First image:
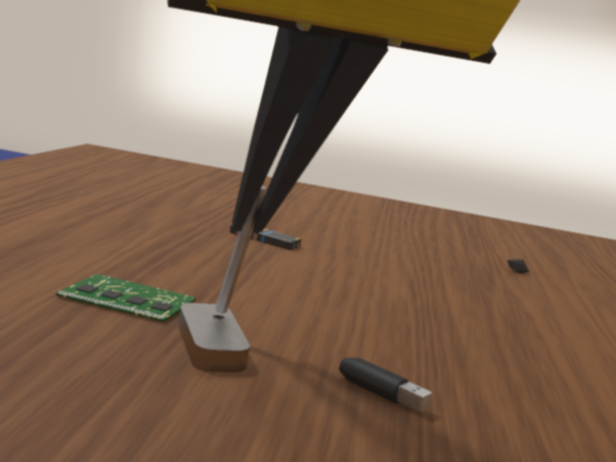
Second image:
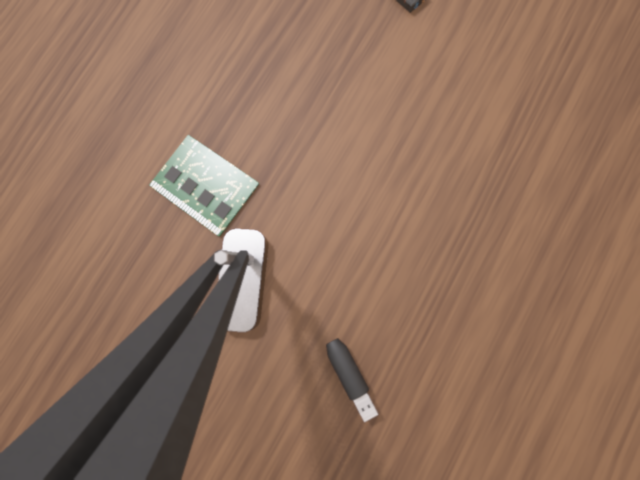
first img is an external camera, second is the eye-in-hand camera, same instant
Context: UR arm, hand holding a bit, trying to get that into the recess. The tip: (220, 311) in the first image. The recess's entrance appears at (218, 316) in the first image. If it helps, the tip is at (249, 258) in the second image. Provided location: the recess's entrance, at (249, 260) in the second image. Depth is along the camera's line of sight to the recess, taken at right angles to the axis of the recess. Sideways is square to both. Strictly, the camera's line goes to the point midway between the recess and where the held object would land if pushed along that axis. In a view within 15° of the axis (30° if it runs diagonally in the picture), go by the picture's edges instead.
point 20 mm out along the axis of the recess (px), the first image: (224, 277)
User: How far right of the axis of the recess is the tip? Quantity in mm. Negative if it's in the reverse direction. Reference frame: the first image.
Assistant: 1
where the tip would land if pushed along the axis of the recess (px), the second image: (250, 258)
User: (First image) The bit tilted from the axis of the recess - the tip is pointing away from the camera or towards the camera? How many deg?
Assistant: 4 degrees away
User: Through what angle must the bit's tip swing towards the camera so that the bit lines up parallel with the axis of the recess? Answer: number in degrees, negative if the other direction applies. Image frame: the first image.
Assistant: 4
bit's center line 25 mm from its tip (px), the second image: (240, 258)
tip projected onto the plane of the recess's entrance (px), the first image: (219, 316)
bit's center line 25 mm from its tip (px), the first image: (235, 264)
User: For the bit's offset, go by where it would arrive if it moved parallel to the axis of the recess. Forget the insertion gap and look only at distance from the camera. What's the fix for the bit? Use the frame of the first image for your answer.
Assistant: Move it toward the camera.
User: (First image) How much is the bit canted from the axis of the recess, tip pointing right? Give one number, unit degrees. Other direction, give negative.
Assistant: -9
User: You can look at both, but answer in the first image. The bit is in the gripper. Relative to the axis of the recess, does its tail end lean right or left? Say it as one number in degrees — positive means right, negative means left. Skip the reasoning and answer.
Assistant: 9
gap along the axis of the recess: 3 mm
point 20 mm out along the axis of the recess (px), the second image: (237, 256)
